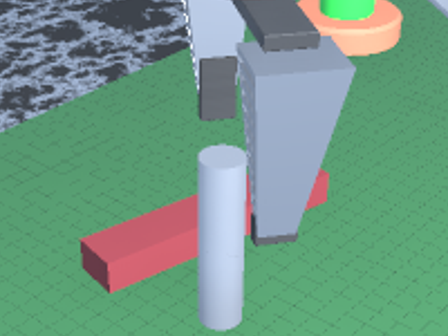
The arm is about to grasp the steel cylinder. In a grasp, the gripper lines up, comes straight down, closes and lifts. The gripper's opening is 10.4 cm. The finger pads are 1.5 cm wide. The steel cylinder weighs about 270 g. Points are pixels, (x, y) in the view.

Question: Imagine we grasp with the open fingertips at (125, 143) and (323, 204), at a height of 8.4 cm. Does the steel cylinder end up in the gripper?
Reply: Yes.
